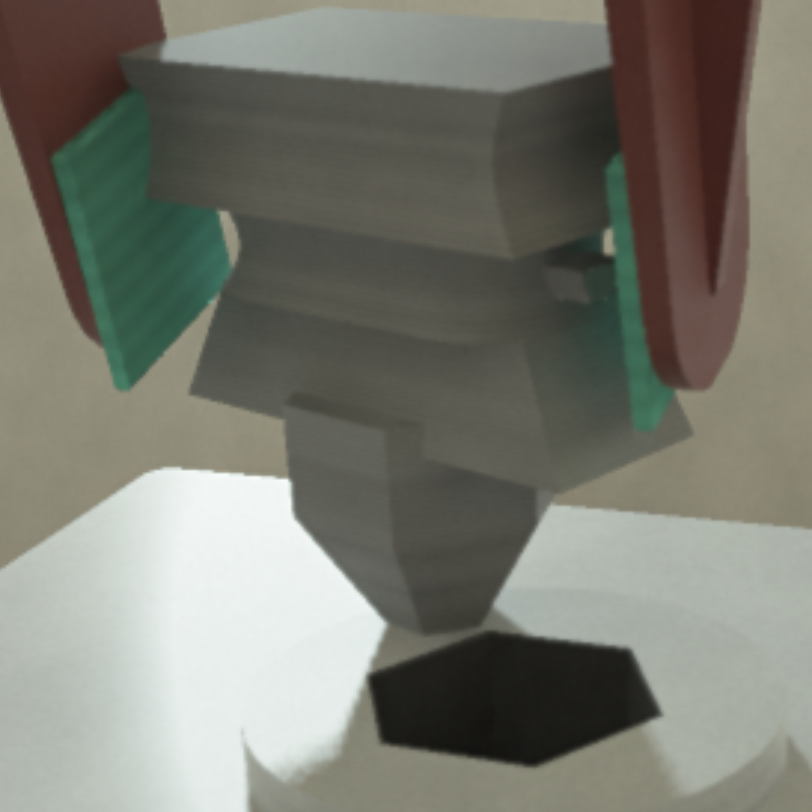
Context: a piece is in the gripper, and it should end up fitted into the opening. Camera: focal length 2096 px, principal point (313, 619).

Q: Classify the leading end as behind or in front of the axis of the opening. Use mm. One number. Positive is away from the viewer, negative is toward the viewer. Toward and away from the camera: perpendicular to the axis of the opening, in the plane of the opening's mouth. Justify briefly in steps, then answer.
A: Leading end at (439, 613), opening at (510, 694)
Gap along the axis ≈ 0.2 mm
Pushed straight in, it lands at (439, 614)
Its miss has a component of 83.1 px away from the viewer
Scale that way ≈ 4.46 px/mm
Offset = 83.1 / 4.46 = 18.6 mm
Answer: 18.6
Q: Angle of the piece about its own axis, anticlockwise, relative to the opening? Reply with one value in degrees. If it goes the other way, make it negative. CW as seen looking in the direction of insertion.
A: -21
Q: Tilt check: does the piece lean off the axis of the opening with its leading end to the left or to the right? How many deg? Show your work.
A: Leading end at (439, 613)
50 mm back along its center line: (405, 101)
If it were straight, that would be at (407, 101)
The difference has a component of 1.5 px to the left
At about 11.23 px/mm, that's 1.5 / 11.23 = 0.1 mm
Its back end leans asin(0.1 / 50) = 0° that way
Answer: 0°
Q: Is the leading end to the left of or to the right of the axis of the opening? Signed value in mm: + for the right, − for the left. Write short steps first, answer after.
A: Leading end at (439, 613), opening at (510, 694)
Gap along the axis ≈ 0.2 mm
Pushed straight in, it lands at (439, 614)
Its miss has a component of 65.8 px to the left
Scale that way ≈ 10.59 px/mm
Offset = 65.8 / 10.59 = 6.2 mm
Answer: -6.2
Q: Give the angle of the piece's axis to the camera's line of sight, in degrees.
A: 66°
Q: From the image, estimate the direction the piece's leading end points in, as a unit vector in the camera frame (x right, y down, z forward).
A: [0.08, 0.91, 0.40]
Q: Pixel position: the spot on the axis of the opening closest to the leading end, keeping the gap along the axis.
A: (509, 692)
